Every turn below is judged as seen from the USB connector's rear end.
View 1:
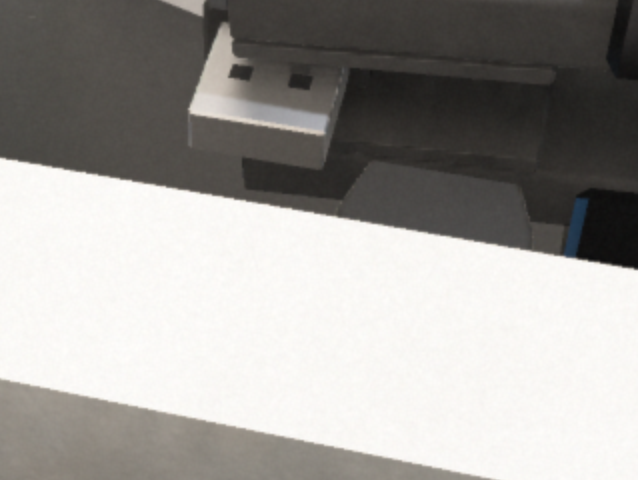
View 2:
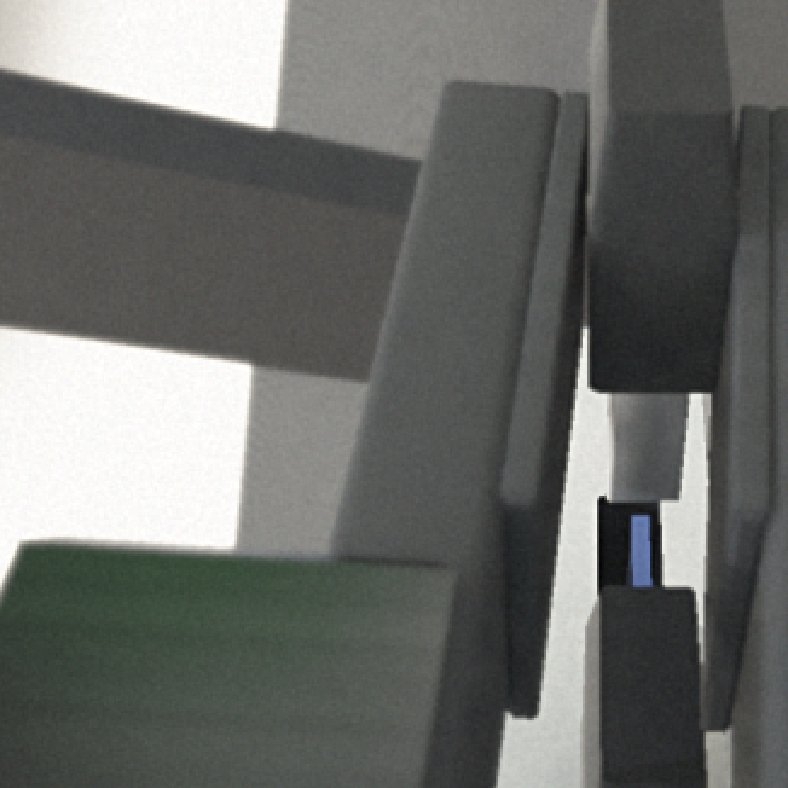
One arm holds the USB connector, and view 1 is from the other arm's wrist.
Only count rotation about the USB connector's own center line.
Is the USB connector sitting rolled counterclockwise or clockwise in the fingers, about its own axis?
Counterclockwise
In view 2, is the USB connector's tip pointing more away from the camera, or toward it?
Away
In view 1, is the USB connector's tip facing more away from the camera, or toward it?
Toward
